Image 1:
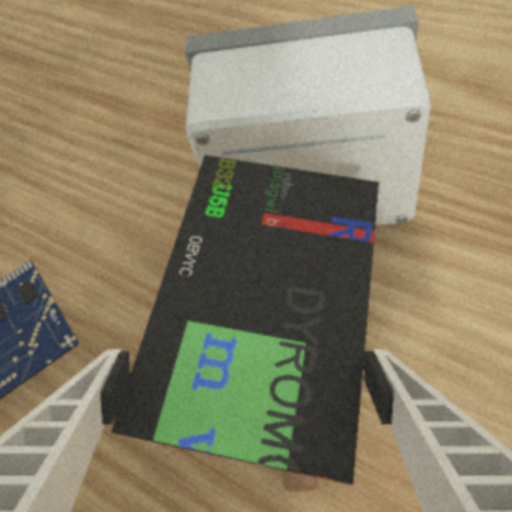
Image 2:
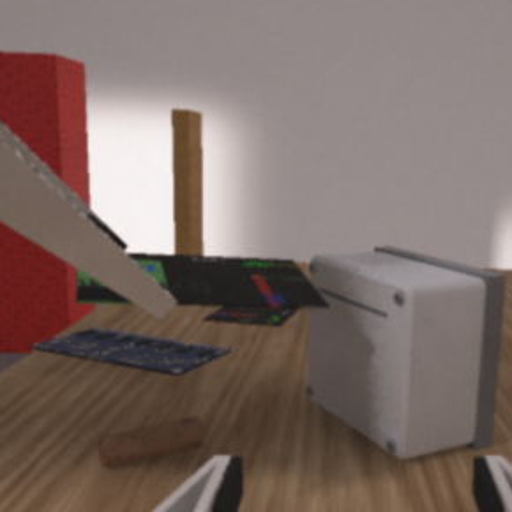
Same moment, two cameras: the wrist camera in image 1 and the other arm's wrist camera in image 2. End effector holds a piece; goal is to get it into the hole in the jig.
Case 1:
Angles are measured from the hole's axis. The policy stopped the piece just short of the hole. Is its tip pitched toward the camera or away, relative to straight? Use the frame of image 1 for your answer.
Its tip is pitched away from the camera.
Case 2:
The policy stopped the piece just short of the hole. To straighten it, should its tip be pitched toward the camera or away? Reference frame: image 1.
Its tip should be pitched toward the camera.
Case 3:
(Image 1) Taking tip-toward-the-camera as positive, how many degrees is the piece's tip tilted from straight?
-3 degrees
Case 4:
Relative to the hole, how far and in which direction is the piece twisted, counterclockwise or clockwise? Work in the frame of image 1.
It's twisted 9° clockwise.
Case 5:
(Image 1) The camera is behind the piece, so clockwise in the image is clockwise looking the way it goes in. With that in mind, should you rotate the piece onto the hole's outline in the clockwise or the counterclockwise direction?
Rotate it in the counterclockwise direction.
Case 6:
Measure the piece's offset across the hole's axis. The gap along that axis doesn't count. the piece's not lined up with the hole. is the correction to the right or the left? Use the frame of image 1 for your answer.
to the right
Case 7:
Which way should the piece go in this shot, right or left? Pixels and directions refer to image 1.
It should go right.
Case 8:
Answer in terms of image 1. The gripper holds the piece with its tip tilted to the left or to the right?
The tip is tilted to the right.
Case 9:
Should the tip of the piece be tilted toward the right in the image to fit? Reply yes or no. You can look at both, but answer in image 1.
no
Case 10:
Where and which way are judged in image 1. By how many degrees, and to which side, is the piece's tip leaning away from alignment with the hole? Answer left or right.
11 degrees, right
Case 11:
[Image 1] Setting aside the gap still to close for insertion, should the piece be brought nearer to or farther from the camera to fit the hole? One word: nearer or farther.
farther
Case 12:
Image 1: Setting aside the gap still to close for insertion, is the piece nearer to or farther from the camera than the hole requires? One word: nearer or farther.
nearer
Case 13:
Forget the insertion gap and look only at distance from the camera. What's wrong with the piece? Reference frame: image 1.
Too close to the camera.
